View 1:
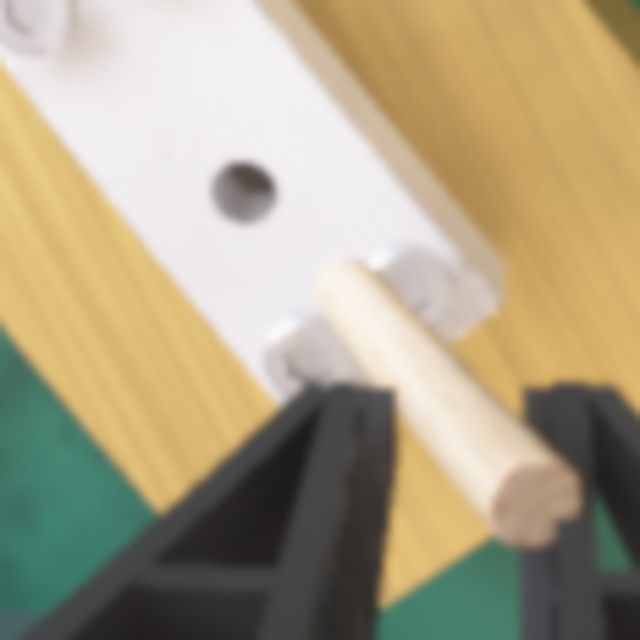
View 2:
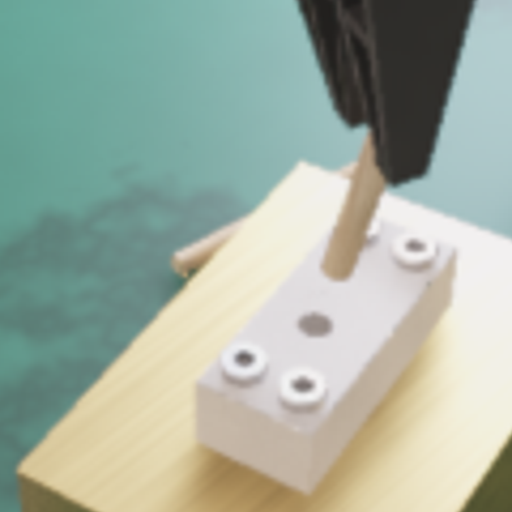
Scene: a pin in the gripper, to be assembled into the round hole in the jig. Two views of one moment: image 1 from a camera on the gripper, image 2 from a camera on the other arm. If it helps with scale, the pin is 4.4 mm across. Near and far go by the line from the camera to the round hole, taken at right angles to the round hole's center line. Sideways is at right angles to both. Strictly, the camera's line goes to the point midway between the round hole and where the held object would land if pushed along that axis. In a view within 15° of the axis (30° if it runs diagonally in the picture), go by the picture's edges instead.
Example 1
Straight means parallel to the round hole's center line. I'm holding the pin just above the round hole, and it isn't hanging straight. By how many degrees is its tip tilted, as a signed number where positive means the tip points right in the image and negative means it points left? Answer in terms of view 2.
-10.1°
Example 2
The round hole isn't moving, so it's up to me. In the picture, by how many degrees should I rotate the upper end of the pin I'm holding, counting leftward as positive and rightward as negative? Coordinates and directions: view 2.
10.1°
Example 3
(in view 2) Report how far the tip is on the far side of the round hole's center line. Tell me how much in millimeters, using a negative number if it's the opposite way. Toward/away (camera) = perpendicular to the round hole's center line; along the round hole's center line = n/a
-9.0
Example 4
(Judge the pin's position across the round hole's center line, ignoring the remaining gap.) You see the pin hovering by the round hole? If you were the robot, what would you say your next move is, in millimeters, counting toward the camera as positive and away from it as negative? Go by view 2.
-9.0 mm
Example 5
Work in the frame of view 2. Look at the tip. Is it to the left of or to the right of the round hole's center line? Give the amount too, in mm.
Right, 2.4 mm
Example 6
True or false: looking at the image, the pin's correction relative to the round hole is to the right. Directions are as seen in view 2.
False
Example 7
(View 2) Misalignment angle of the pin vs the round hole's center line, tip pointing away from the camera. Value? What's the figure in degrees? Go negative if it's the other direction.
11.5
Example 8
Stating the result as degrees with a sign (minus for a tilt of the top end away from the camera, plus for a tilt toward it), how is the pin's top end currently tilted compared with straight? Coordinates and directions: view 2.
+11.5°
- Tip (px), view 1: (348, 289)
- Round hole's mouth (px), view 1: (243, 192)
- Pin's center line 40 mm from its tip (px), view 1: (496, 461)
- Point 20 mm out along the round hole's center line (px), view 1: (202, 265)
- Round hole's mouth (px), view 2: (315, 325)
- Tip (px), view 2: (336, 269)
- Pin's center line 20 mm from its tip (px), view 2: (372, 173)
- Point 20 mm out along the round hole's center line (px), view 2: (320, 216)
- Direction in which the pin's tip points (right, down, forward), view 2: [-0.09, 0.63, 0.77]
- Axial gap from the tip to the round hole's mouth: 18.9 mm
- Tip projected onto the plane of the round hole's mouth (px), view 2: (330, 372)
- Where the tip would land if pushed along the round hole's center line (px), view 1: (370, 217)
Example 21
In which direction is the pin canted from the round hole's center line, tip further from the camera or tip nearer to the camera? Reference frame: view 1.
Further
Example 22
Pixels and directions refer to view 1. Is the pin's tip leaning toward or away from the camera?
It's leaning away from the camera.
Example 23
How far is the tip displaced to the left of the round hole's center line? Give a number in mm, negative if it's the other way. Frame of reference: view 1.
-9.1
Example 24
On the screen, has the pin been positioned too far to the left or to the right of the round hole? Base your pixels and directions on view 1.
It has been positioned too far to the right.
